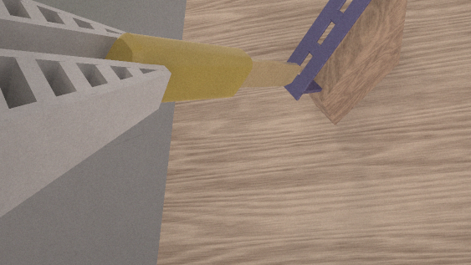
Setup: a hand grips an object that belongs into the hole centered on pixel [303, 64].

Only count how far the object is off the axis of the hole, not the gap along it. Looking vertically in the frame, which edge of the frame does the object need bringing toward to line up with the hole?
The top edge
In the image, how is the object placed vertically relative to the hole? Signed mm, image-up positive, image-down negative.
-7.0 mm
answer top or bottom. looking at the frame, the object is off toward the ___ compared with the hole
bottom
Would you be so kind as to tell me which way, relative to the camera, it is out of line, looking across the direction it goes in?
Toward the camera
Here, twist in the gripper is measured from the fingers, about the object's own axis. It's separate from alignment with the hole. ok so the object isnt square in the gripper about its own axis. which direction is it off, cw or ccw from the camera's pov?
cw
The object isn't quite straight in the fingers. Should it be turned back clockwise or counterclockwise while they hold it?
It should be turned back counterclockwise, 6 degrees.
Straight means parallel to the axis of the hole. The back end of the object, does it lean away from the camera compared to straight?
No
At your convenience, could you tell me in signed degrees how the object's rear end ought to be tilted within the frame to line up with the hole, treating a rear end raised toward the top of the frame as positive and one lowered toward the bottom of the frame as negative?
-2°
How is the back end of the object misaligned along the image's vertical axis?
Tilted up
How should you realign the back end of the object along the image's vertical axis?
Tilt it down
